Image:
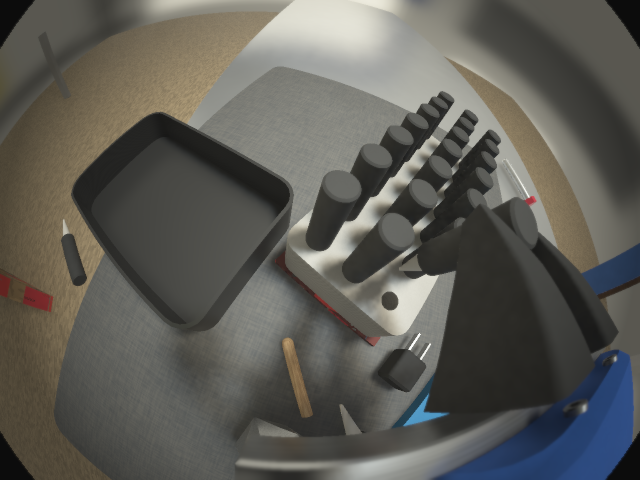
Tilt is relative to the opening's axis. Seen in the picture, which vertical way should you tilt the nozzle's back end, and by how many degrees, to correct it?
Up, 7.4°
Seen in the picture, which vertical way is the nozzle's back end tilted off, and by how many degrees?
Down, 7.4°
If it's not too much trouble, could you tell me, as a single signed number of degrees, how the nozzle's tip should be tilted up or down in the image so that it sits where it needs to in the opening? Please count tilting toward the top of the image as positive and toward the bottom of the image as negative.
-7.4°
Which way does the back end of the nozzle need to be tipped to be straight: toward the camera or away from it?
The back end needs to be tipped away from the camera.
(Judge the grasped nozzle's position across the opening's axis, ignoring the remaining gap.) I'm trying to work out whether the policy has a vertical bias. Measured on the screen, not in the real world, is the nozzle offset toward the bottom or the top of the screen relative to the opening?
Top
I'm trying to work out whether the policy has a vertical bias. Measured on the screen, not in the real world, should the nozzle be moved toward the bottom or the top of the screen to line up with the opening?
Bottom
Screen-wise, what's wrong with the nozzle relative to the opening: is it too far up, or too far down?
It's too far up on the screen.
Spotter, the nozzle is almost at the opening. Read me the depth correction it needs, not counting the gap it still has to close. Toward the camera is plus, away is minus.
+8 mm
